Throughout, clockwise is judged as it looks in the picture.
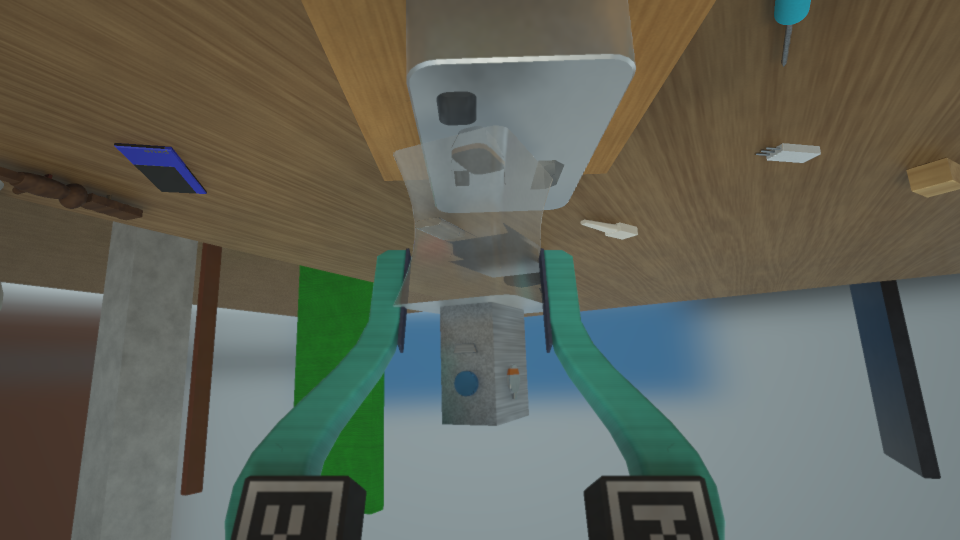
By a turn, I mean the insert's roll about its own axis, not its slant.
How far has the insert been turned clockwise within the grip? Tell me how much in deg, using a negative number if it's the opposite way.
-26
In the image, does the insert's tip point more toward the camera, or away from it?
Away
